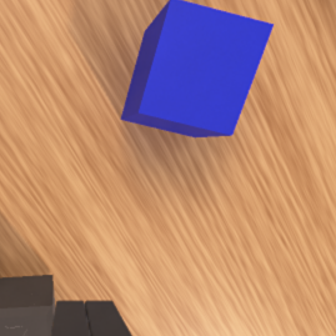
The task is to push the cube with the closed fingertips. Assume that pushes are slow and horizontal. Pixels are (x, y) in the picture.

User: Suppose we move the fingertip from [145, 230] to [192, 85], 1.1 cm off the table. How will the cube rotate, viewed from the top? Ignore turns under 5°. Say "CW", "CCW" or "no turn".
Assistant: CCW
